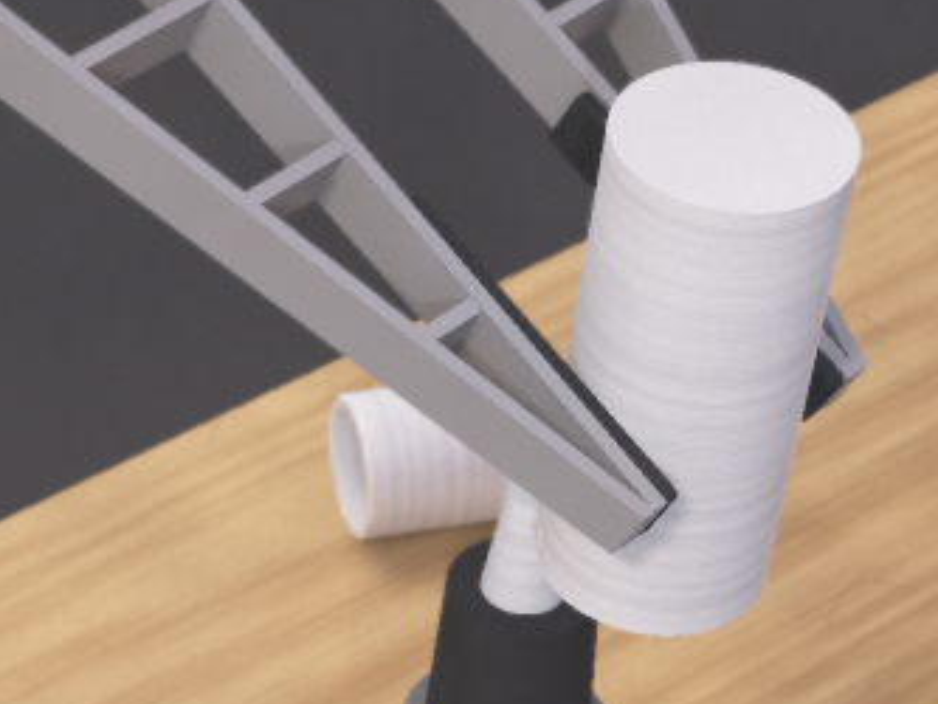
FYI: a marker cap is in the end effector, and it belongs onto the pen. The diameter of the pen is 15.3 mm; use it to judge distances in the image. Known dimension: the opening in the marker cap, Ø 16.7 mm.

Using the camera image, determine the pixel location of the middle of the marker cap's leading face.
(651, 559)
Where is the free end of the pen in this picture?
(534, 491)
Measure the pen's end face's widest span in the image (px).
53
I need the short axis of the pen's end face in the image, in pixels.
33
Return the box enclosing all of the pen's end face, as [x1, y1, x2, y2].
[508, 475, 560, 508]
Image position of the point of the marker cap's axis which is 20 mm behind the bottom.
(685, 382)
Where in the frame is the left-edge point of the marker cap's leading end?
(537, 542)
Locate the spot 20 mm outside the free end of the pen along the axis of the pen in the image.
(556, 312)
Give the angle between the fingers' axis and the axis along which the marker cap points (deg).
67
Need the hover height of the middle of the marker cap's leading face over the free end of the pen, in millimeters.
0.5
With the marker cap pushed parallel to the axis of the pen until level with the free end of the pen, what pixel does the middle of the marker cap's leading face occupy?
(650, 563)
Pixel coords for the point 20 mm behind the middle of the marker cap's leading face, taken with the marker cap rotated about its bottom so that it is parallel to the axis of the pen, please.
(678, 379)
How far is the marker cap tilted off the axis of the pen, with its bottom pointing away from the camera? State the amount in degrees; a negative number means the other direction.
1
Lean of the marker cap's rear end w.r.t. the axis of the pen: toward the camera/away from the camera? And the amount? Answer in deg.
1° toward
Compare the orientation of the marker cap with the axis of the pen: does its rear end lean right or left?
right
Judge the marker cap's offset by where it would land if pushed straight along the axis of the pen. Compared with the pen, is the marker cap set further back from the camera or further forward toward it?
Further forward
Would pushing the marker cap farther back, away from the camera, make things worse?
No
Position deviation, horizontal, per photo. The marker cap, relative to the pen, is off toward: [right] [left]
Right
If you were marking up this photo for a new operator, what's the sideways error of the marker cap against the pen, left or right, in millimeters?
Right, 10.7 mm
